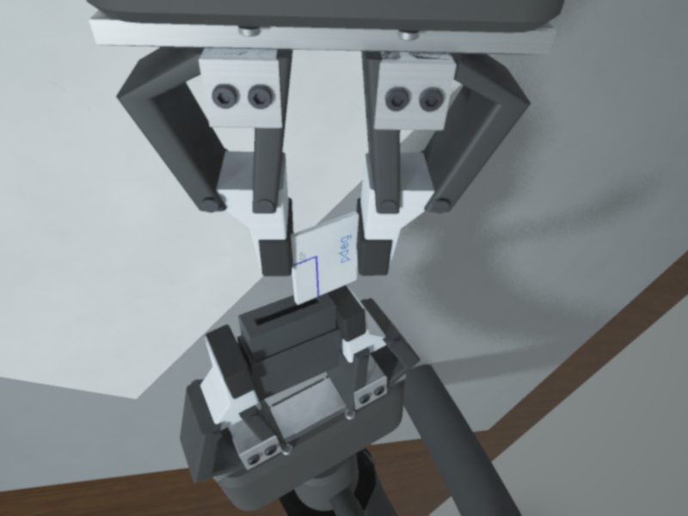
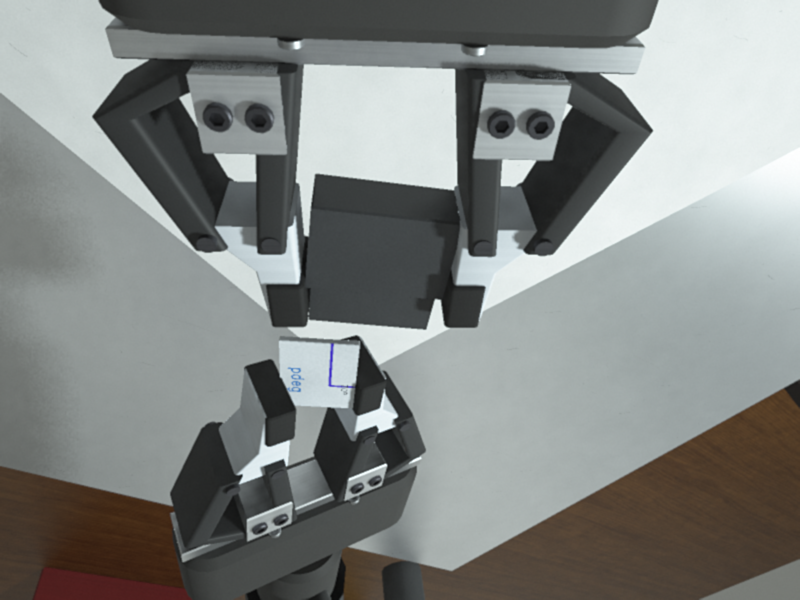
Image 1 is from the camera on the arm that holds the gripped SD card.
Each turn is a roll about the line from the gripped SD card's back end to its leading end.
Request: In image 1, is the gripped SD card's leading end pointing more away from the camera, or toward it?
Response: Away

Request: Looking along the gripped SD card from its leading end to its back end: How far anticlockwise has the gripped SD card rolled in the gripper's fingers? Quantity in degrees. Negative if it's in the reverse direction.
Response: -27
